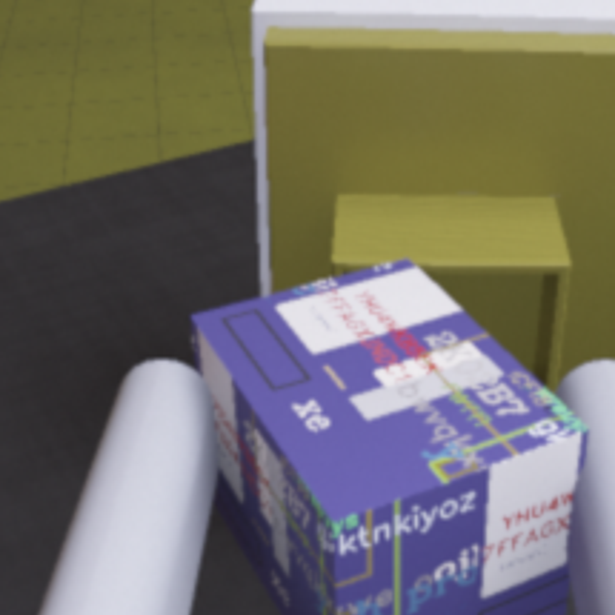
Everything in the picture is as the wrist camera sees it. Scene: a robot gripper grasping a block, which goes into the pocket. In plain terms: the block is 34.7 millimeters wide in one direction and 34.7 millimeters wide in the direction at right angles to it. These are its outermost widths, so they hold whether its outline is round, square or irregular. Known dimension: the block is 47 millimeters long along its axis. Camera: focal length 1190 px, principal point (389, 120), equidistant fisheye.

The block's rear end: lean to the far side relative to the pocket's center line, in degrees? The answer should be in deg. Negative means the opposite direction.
-1
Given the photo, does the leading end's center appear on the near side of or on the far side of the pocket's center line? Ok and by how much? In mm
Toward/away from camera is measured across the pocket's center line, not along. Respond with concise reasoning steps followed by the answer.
Leading end at (306, 381), pocket at (446, 360)
Gap along the axis ≈ 25.9 mm
Pushed straight in, it lands at (315, 291)
Its miss has a component of 68.3 px to the near side
Scale that way ≈ 4.7 px/mm
Offset = 68.3 / 4.7 = 14.5 mm
Answer: 14.5 mm to the near side
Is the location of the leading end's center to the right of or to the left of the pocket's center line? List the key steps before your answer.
Leading end at (306, 381), pocket at (446, 360)
Gap along the axis ≈ 25.9 mm
Pushed straight in, it lands at (315, 291)
Its miss has a component of 131.9 px left
Scale that way ≈ 5.73 px/mm
Offset = 131.9 / 5.73 = 23.0 mm
Answer: left
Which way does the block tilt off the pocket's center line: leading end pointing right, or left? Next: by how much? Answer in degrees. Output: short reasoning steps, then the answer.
Leading end at (306, 381)
30 mm back along its center line: (398, 498)
If it were straight, that would be at (294, 515)
The difference has a component of 104.0 px right
At about 7.48 px/mm, that's 104.0 / 7.48 = 13.9 mm
Its rear end leans asin(13.9 / 30) = 28° that way, so its leading end points left
Answer: 28° left
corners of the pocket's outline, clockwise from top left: (342, 270), (559, 273), (540, 440), (342, 438)
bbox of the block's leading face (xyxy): [190, 258, 407, 498]
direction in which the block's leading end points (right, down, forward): [-0.46, -0.36, 0.81]
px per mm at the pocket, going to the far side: 4.5
